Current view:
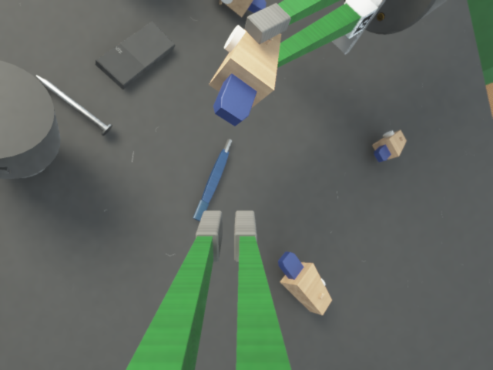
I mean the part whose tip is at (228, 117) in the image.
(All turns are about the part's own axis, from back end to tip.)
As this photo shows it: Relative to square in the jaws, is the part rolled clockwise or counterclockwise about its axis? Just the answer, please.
Clockwise
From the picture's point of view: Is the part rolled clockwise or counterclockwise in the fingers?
Clockwise
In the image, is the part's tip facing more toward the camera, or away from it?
Toward
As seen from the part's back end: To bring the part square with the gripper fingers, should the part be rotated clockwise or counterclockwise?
Clockwise
